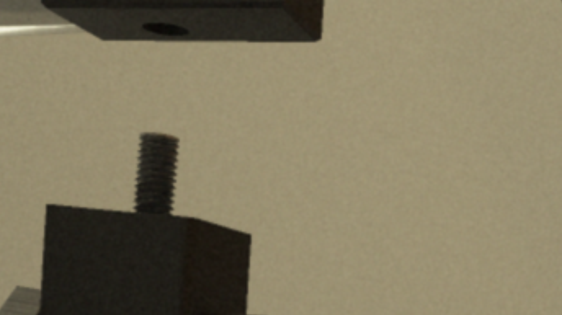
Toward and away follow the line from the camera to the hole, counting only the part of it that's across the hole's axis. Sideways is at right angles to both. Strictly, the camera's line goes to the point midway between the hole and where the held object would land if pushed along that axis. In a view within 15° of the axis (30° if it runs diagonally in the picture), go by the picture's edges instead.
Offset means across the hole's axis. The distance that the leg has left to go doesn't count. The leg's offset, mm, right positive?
1 mm
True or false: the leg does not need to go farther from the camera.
True
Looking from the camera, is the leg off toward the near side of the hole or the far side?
Far side
